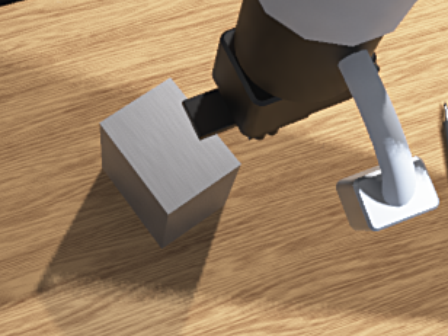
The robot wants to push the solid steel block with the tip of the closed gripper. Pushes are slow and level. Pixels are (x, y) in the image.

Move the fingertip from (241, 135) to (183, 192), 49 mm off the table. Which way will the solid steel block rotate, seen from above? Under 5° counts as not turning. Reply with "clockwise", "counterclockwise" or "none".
clockwise
